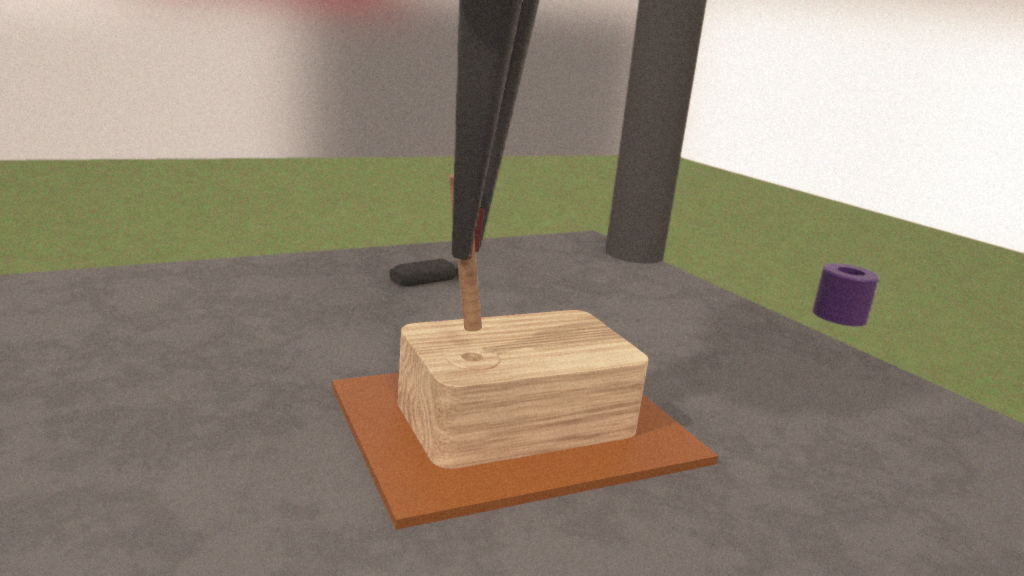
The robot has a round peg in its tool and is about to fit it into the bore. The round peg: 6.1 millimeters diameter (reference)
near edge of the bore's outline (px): (472, 360)
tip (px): (473, 327)
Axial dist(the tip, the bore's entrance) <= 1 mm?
no
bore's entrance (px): (472, 355)
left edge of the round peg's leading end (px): (464, 327)
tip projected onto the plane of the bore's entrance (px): (471, 353)
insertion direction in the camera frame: [-0.10, 0.94, 0.34]
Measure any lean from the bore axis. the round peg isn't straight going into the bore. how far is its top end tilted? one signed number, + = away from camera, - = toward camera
-4°
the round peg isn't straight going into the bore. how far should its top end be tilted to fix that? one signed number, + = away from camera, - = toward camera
+4°
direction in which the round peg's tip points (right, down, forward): [0.06, 0.91, 0.41]
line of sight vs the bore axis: 65°
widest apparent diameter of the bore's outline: 22 px
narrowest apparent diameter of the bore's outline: 9 px
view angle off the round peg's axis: 63°
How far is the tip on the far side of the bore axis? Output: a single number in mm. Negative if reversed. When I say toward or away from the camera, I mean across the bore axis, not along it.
1.9
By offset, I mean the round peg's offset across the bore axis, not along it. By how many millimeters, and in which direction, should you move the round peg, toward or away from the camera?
1.9 mm toward the camera
